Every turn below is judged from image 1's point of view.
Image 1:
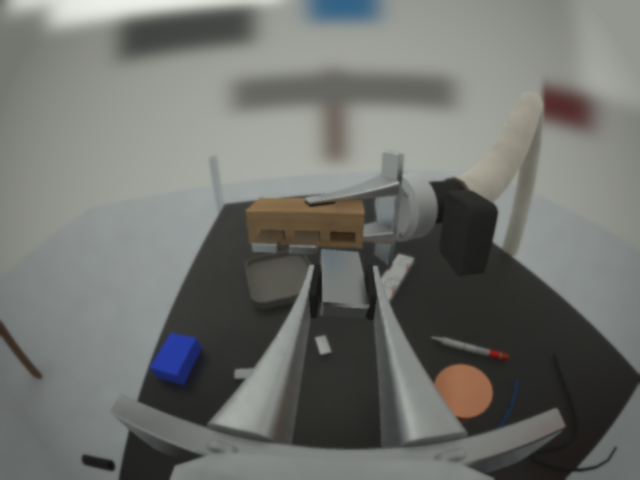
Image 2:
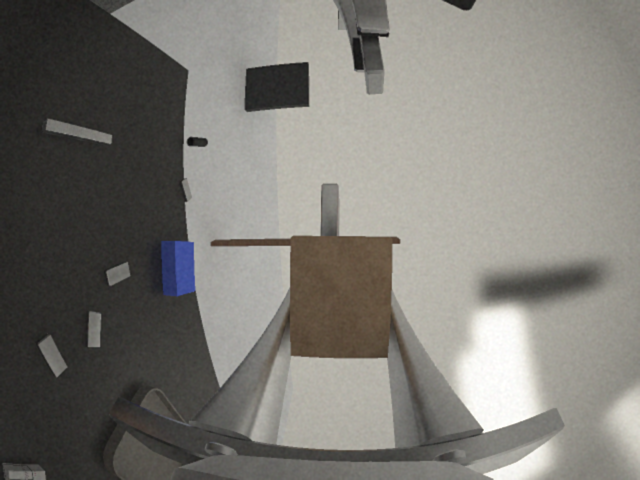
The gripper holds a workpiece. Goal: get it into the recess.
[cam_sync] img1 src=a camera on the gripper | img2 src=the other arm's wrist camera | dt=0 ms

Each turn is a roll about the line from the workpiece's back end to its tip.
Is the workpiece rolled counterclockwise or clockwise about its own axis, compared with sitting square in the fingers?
clockwise
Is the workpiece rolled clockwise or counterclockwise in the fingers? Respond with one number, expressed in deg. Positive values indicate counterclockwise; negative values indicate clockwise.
-8
